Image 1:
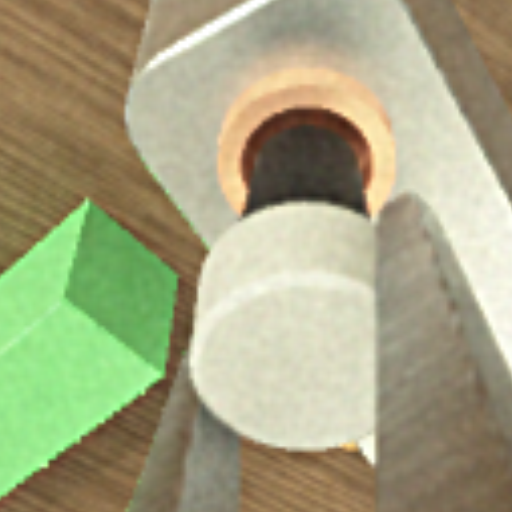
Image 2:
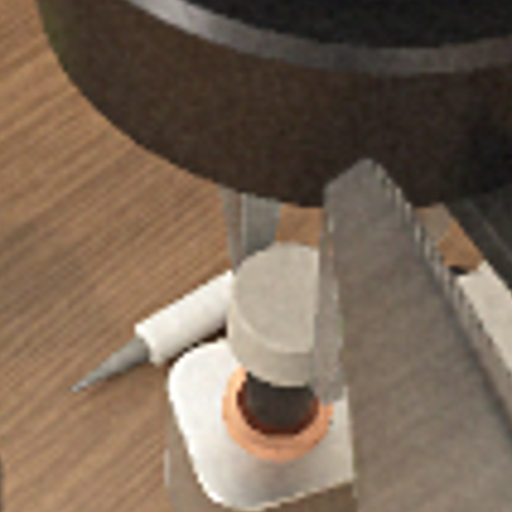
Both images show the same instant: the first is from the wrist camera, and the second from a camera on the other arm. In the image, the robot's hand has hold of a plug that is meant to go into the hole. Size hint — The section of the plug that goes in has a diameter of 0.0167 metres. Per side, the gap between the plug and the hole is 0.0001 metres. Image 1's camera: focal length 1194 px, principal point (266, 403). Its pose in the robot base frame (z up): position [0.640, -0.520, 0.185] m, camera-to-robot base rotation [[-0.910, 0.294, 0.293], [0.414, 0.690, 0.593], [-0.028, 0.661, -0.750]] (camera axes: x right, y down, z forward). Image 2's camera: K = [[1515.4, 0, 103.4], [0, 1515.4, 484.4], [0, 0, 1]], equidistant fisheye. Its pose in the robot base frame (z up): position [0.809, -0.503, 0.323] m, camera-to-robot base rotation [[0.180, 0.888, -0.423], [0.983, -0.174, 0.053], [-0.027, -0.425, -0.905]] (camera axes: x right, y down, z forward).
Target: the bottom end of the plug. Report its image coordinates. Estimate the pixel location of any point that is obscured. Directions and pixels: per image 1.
(306, 173)

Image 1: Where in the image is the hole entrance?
(306, 167)

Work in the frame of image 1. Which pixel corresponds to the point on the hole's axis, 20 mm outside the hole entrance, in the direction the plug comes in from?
(306, 257)

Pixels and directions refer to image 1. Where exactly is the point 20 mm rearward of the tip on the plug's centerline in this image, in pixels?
(305, 264)

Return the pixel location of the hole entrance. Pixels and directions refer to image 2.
(278, 400)

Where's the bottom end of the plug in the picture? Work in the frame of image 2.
(279, 397)

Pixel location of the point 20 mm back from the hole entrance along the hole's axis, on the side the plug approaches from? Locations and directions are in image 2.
(286, 351)

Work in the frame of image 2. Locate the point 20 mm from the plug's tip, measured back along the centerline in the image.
(286, 347)

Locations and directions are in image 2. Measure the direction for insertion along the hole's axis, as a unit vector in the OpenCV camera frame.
[0.03, 0.42, 0.90]

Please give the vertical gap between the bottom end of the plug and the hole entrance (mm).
1.6

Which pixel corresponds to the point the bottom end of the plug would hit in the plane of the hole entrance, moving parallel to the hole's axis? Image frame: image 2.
(278, 401)

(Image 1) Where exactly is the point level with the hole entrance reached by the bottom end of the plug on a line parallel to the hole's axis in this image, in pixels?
(306, 167)
